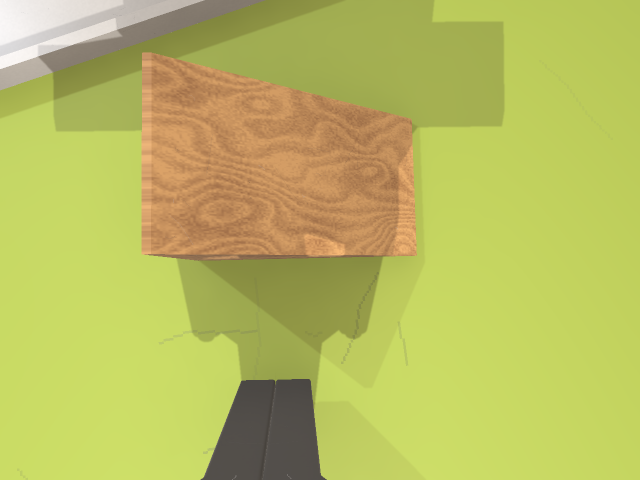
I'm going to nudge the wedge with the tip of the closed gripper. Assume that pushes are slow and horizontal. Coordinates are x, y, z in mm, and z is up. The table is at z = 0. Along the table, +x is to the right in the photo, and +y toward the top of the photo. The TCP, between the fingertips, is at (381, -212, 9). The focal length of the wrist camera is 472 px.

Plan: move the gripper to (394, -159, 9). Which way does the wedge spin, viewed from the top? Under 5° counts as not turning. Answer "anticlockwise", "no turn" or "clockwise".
anticlockwise

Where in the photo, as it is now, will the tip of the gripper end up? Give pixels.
(322, 232)

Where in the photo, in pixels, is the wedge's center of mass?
(269, 180)
